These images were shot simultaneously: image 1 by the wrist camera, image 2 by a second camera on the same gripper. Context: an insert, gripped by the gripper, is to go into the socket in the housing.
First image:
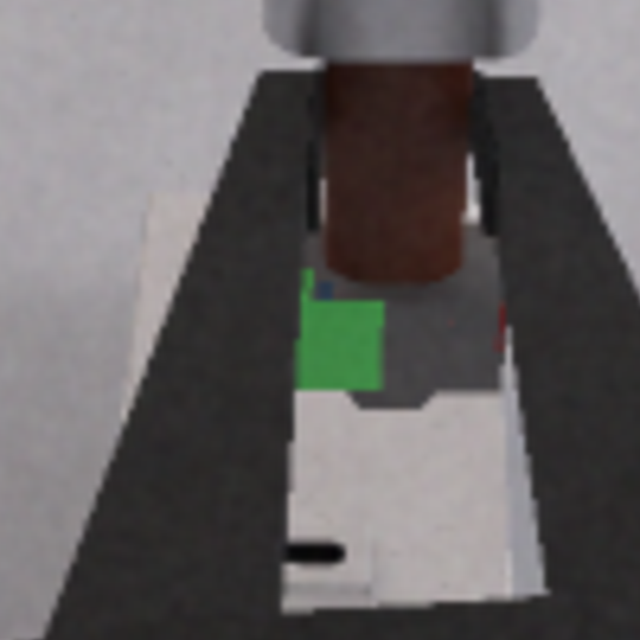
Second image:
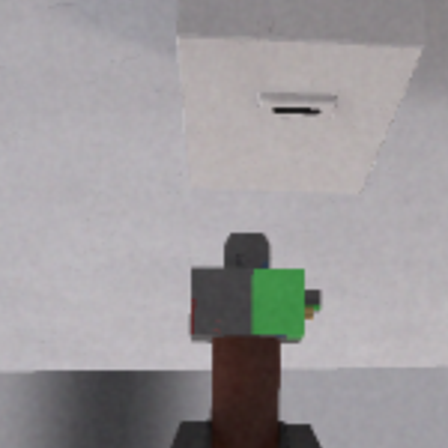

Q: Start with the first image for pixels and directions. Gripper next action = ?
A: Move the insert 8.0 mm left. Then push it straight in.
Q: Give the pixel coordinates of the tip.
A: (390, 403)
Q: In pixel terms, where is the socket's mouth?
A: (298, 552)
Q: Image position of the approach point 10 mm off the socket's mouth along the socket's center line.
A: (298, 489)
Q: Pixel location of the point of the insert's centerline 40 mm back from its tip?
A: (399, 51)
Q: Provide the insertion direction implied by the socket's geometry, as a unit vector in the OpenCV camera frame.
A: [-0.05, 0.81, 0.59]
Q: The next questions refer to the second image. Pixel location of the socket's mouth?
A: (296, 110)
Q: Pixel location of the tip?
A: (247, 234)
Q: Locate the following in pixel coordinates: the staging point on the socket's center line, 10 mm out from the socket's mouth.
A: (295, 164)
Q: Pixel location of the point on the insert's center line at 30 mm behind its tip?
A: (245, 412)
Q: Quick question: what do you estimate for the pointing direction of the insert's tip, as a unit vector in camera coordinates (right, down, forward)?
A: [0.01, -0.99, 0.16]
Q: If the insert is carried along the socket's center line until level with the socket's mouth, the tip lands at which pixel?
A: (250, 108)
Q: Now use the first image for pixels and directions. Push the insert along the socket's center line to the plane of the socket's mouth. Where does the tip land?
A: (383, 555)
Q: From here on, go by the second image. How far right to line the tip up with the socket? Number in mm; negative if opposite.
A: 8.0
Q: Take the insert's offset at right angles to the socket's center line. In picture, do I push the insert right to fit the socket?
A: Yes
